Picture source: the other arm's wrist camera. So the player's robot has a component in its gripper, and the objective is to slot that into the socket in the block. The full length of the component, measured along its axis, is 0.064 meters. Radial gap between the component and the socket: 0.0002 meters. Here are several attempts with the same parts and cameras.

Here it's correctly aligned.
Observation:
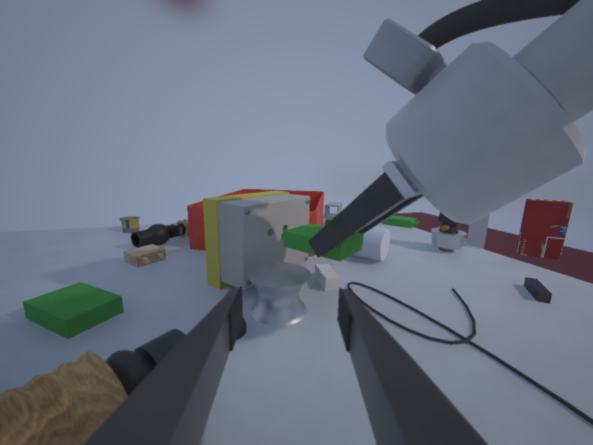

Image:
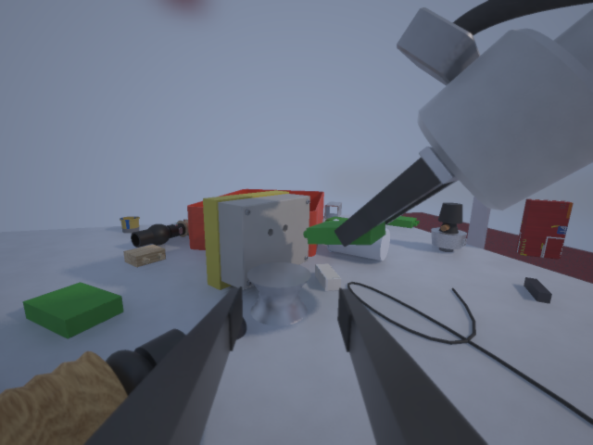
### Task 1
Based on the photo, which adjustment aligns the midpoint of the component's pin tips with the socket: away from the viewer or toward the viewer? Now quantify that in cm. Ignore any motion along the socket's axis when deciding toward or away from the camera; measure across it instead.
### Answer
toward, 1.16 cm
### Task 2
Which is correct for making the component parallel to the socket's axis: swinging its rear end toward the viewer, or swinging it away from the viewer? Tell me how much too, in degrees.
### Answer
toward, 1.4°
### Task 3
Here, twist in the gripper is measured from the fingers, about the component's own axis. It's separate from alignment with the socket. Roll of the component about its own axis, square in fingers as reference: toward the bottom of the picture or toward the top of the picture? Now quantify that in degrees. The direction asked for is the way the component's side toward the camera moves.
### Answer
down, 0.4°
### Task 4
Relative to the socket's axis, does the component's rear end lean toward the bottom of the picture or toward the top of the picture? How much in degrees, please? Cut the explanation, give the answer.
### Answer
up, 10.5°

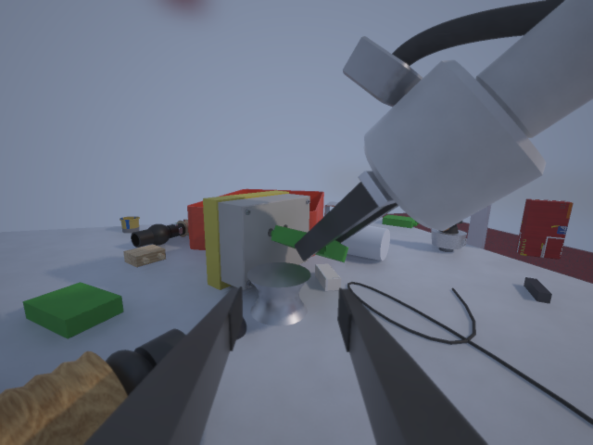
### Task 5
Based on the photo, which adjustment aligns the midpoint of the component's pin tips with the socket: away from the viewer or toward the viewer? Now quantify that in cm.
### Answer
toward, 0.16 cm
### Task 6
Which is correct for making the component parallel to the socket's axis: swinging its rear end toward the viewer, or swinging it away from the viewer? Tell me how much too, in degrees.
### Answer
toward, 0.3°
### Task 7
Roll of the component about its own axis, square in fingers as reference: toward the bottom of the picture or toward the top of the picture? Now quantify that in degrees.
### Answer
up, 25.4°
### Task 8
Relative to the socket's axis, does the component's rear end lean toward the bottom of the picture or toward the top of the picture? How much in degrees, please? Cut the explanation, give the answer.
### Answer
down, 1.1°

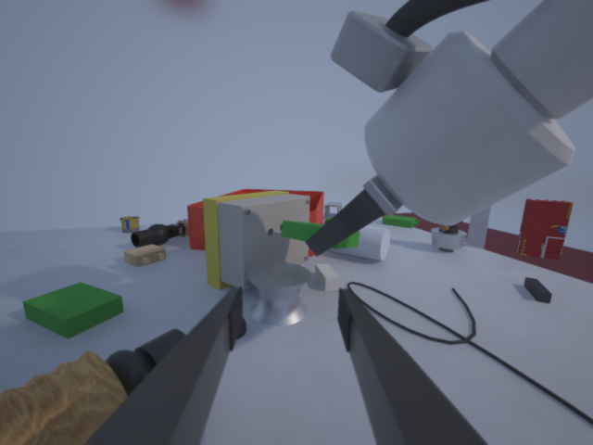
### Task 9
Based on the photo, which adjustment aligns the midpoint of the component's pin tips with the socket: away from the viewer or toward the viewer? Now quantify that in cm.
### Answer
toward, 0.27 cm
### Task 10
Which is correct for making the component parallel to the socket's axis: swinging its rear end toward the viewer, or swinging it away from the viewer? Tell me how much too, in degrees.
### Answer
0.0°
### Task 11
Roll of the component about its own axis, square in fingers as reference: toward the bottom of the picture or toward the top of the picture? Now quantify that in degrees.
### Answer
up, 26.6°
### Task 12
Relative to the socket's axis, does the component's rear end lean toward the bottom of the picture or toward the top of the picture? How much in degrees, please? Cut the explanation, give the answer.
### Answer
0.0°

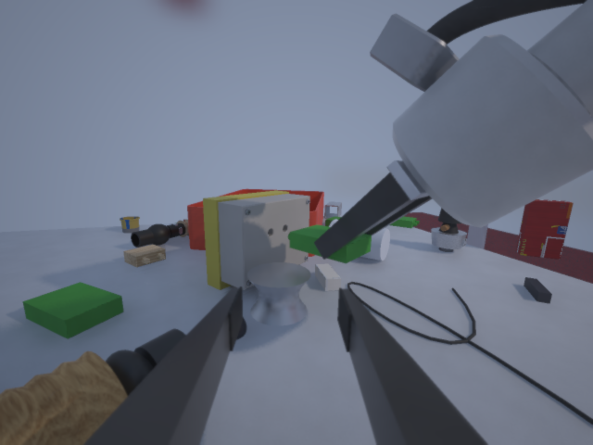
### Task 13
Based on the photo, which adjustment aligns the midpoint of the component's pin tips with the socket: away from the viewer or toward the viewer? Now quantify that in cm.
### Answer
toward, 0.20 cm
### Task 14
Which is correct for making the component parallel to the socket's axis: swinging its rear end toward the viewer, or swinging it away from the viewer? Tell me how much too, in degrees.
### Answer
away, 3.1°
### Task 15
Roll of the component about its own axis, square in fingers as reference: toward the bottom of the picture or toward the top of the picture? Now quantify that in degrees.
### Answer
0.0°
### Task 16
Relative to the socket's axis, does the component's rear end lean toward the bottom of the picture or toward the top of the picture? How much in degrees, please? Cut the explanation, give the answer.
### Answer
down, 0.9°

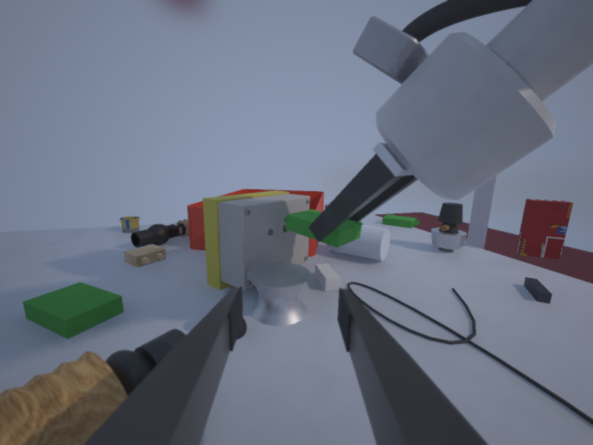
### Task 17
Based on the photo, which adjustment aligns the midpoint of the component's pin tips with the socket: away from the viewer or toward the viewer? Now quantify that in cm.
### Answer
toward, 1.04 cm
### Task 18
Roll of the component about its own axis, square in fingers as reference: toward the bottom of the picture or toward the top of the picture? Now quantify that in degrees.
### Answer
down, 0.1°
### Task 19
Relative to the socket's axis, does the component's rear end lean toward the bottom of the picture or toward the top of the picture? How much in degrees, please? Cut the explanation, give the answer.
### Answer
down, 6.2°

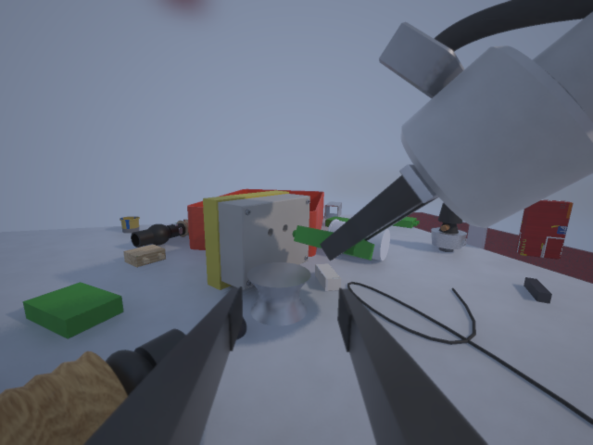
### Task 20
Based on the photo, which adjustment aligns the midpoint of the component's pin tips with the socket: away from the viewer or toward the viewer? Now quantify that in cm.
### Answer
toward, 0.57 cm
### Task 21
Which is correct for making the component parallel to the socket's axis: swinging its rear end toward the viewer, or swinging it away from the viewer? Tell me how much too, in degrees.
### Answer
0.0°
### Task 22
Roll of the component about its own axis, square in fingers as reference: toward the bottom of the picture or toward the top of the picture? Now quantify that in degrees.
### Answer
up, 21.5°
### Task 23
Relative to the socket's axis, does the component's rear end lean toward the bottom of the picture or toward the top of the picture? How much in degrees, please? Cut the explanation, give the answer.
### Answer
0.0°

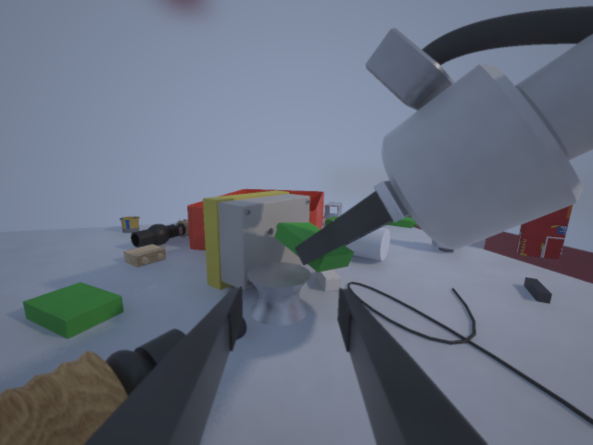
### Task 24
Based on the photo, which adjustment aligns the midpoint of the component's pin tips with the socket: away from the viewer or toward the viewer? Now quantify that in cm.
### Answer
away, 0.28 cm
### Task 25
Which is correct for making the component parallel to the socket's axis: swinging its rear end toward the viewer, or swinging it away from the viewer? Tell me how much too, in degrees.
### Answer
away, 5.1°
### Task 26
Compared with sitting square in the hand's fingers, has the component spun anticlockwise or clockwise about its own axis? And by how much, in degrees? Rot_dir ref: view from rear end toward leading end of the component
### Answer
clockwise, 5.0°
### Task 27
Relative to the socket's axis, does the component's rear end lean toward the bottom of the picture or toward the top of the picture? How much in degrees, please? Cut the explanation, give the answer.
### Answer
down, 18.8°
